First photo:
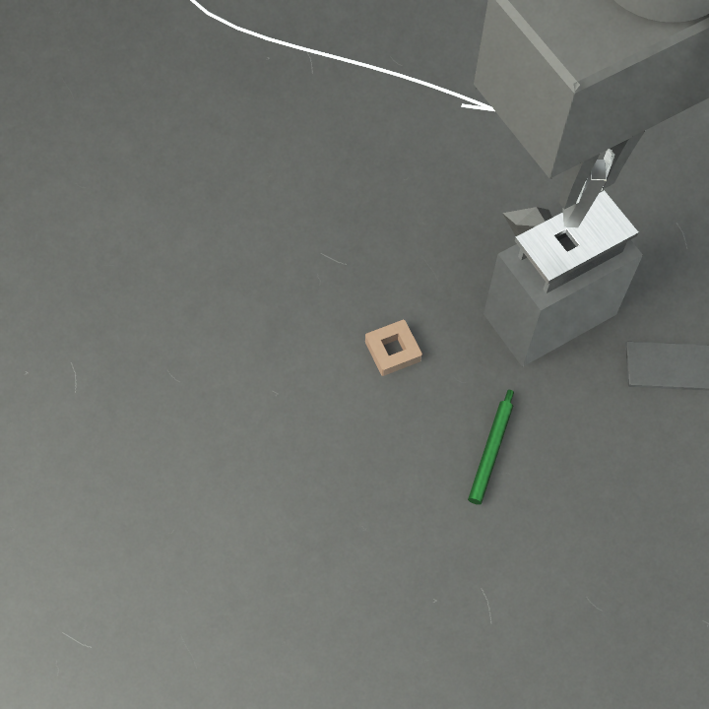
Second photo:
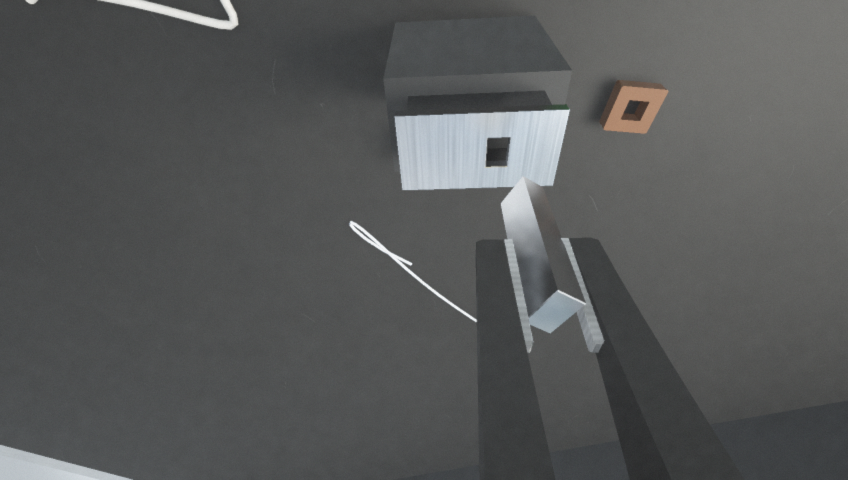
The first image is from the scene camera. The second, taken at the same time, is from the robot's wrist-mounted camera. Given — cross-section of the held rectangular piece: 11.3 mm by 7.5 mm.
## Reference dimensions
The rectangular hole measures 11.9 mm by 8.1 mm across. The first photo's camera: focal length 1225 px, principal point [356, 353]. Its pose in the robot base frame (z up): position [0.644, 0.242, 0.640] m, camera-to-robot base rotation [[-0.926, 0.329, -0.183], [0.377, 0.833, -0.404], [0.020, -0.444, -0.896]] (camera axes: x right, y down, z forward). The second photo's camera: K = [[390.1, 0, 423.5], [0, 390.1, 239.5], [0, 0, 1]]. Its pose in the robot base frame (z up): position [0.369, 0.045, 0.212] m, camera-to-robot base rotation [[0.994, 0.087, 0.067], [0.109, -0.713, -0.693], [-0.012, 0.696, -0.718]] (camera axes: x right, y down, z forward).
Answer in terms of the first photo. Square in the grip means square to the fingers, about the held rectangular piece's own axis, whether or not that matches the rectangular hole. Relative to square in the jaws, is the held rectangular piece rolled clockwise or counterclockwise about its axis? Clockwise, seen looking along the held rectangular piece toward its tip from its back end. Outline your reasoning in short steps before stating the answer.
Across its tip, its midline runs from [563, 217] to [577, 218]
Square in the fingers, that would run from [564, 220] to [576, 214]
So it's rolled about 31° clockwise
So: Clockwise
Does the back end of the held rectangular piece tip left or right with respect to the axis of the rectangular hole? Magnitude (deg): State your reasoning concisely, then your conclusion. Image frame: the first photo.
Tip at [570, 217]
30 mm back along its center line: [587, 188]
If it were straight, that would be at [581, 184]
The difference has a component of 7.1 px right
At about 2.08 px/mm, that's 7.1 / 2.08 = 3.4 mm
Its back end leans asin(3.4 / 30) = 7° that way, so its tip points left
So: Right, 7°
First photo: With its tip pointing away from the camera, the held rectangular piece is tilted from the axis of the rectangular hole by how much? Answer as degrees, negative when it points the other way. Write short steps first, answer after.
Tip at [570, 217]
30 mm back along its center line: [587, 188]
If it were straight, that would be at [581, 184]
The difference has a component of 2.2 px towards the camera
At about 1.7 px/mm, that's 2.2 / 1.7 = 1.3 mm
Its back end leans asin(1.3 / 30) = 2° that way, so its tip points away from the camera
So: +2
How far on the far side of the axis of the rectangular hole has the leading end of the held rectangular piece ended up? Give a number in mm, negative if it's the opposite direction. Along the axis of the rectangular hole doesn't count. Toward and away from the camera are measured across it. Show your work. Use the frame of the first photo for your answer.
The first photo: tip at [570, 217], rectangular hole at [566, 240]
The second photo: tip at [521, 195], rectangular hole at [497, 152]
Let g be the gap along the axis, d the offset away from the first photo's camera, and s the offset to the right in the first photo
s ≈ -1.9 mm
In the first photo it looks 11.2 mm out along the axis: 0.55 g + 0.84 d = 11.2
In the second photo it looks 4.1 mm across the axis (right is positive): -0.92 d - 0.4 s = 4.1
Solving: g = 25.9 mm, d = -3.6 mm
So: -3.6
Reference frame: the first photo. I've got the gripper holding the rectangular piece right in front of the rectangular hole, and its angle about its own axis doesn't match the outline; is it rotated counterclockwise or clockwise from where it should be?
It's rotated 31° clockwise from where it should be.
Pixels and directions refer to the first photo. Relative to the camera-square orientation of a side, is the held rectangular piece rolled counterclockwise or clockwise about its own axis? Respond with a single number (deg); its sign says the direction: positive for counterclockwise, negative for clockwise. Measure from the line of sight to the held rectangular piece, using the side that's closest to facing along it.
+30
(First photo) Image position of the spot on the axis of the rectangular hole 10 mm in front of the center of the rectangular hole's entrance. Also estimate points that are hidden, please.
[570, 229]
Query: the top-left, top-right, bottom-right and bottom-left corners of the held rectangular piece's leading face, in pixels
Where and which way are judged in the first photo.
[562, 207], [576, 208], [578, 228], [563, 227]
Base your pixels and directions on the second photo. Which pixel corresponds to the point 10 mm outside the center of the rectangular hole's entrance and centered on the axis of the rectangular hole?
[501, 168]
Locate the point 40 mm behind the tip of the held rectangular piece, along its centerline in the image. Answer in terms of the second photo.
[546, 285]
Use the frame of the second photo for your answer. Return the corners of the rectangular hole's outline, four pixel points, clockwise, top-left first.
[487, 138], [510, 137], [507, 166], [485, 167]
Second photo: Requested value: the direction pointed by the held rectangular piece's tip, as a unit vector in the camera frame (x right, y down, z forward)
[0.06, -0.61, 0.79]
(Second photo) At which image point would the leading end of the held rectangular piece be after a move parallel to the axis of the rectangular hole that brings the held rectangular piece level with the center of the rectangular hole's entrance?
[509, 150]
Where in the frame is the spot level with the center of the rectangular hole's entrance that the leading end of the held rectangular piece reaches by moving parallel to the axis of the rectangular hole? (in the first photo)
[561, 244]
